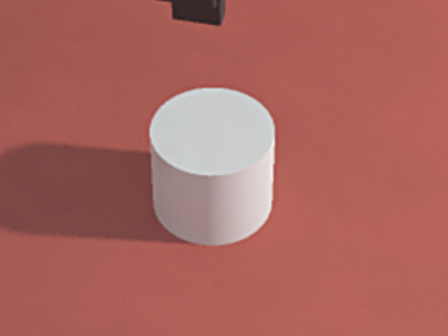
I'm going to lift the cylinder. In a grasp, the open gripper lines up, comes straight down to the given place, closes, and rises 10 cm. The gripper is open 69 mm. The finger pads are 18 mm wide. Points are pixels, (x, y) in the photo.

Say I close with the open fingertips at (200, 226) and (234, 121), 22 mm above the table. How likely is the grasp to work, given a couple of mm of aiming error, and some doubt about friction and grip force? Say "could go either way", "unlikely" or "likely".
likely
